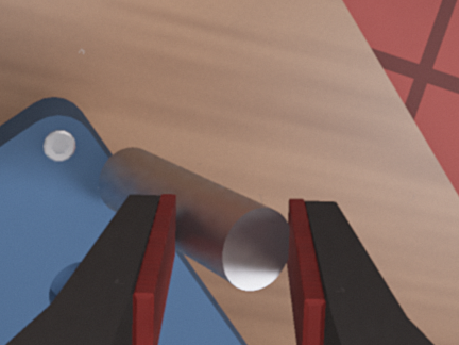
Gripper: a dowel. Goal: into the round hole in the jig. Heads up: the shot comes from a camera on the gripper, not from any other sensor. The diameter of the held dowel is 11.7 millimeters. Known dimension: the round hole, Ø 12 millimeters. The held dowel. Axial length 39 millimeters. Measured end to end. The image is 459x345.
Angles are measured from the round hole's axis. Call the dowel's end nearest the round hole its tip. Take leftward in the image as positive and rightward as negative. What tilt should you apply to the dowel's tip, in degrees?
-18.9°

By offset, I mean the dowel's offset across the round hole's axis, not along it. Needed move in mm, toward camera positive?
-18.5 mm

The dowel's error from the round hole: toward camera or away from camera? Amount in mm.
Toward camera, 18.5 mm.

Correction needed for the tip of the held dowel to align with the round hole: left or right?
Left

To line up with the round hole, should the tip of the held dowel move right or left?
Left
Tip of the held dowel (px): (129, 180)
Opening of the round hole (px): (82, 293)
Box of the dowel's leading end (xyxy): [98, 147, 158, 212]
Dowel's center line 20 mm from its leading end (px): (187, 211)
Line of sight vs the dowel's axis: 31.0°
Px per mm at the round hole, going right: 5.7
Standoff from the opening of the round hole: 0.30 cm
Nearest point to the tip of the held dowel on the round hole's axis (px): (84, 300)
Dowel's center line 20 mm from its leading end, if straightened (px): (146, 218)
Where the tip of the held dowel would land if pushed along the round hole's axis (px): (126, 175)
